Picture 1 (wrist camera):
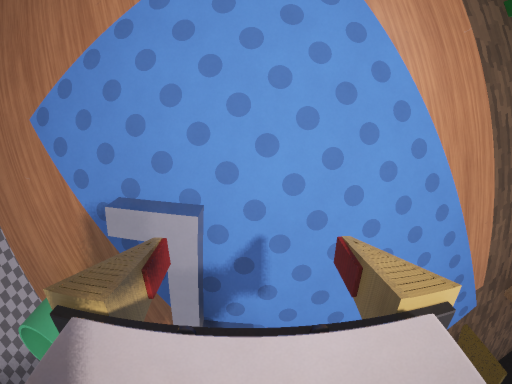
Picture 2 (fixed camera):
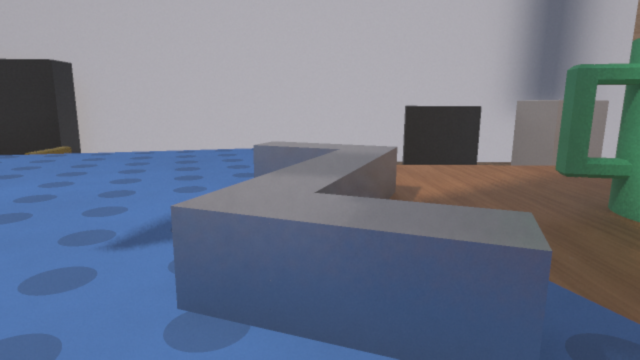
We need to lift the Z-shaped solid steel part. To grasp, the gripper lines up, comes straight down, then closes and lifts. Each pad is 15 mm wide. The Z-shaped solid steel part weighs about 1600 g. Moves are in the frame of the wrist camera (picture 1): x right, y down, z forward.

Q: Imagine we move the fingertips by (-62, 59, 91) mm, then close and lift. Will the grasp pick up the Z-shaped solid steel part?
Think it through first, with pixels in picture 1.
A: Open fingertips: (141, 288) and (229, 293)
Their height above the table: 30 mm
Way in: clear.
Between the pads: nothing. They close 3 mm short of it.
Answer: No.
